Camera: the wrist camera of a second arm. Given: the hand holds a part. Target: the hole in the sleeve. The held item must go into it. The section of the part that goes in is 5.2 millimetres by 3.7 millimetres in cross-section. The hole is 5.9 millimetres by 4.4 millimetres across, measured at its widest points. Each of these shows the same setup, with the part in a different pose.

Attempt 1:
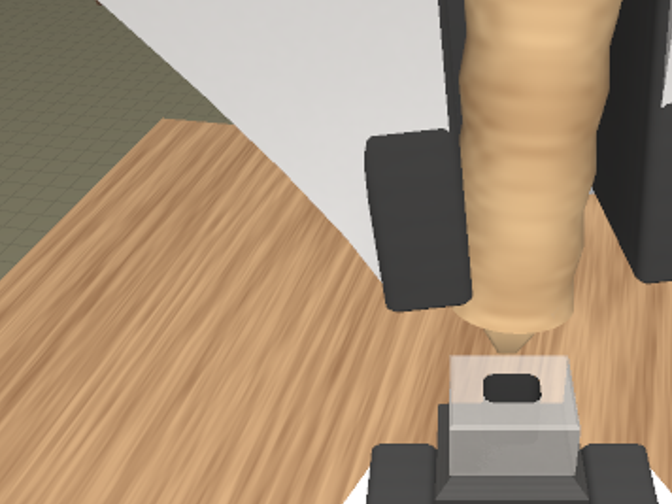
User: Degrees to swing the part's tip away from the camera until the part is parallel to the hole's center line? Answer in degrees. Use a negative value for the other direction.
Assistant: +2
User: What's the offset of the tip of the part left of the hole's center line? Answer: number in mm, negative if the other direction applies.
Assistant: +0.7
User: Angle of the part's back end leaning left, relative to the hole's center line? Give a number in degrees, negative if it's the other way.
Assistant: -2
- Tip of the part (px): (506, 349)
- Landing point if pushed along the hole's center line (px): (505, 370)
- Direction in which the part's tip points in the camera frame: [-0.05, 0.81, 0.59]

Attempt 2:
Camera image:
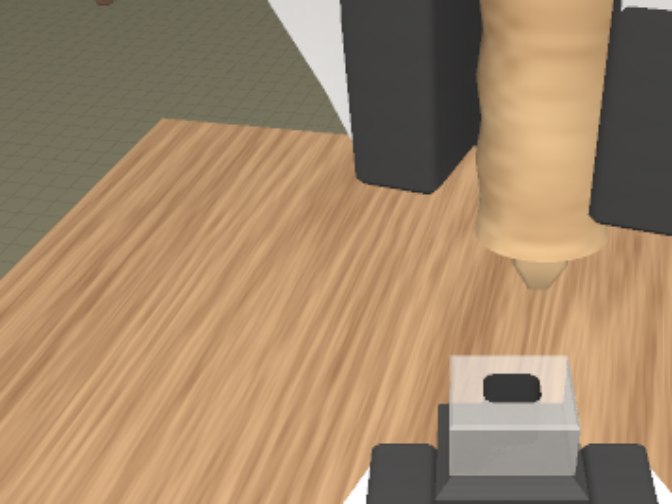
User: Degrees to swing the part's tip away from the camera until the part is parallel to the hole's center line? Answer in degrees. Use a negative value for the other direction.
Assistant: +1
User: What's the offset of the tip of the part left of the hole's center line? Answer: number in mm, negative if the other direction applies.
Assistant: -1.9
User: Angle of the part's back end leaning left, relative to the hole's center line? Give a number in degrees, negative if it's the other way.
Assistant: 0
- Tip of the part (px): (537, 285)
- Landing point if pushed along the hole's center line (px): (531, 369)
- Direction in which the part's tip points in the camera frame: [0.00, 0.79, 0.61]

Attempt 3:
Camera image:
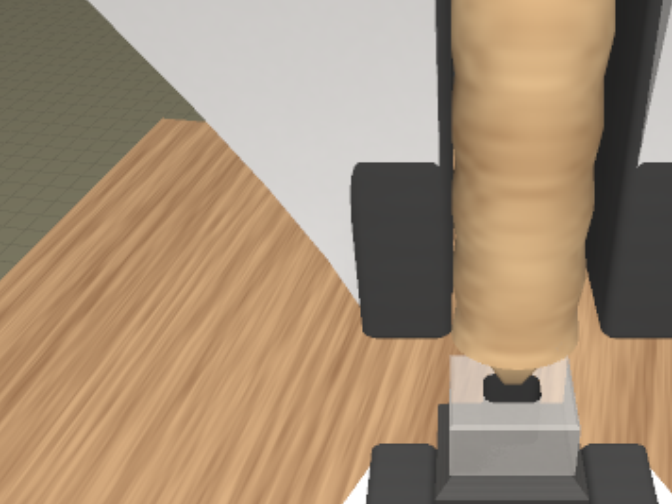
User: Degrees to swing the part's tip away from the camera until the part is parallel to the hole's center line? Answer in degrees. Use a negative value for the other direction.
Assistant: 0
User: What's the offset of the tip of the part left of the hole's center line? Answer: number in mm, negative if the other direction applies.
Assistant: 0.0
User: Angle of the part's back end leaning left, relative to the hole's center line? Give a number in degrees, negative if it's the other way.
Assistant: 0
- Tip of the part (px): (512, 379)
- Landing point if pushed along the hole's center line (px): (512, 388)
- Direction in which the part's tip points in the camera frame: [0.00, 0.79, 0.62]

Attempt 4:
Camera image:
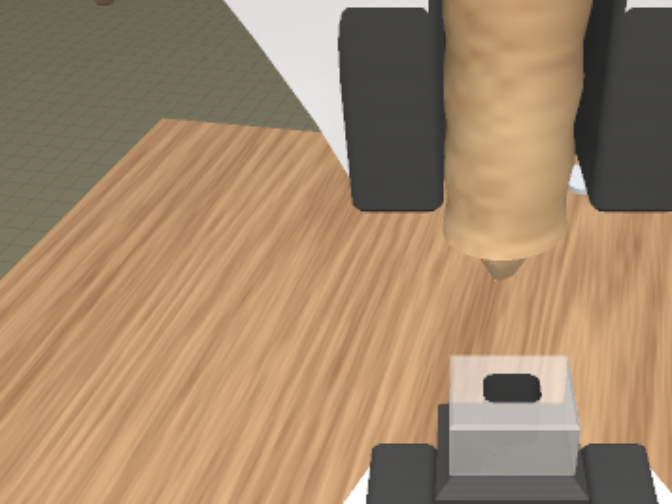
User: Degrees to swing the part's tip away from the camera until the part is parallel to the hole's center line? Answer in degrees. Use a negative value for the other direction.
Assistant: -4
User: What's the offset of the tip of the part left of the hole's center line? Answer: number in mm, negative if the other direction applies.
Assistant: +1.5
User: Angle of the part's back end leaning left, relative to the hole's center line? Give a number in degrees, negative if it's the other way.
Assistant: -1
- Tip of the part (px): (502, 274)
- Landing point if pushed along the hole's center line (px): (499, 348)
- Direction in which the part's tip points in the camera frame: [-0.01, 0.74, 0.68]

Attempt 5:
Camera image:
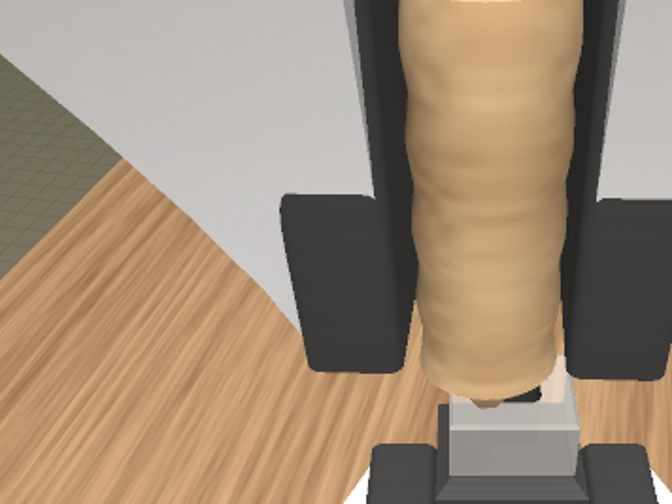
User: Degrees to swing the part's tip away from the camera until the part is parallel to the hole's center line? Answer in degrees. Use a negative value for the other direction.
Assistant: -3
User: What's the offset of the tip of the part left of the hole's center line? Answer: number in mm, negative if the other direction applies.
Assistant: +2.3
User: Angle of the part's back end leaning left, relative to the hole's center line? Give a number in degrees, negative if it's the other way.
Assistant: +1
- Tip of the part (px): (487, 402)
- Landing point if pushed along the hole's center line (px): (487, 421)
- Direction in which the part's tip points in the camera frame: [0.02, 0.75, 0.66]
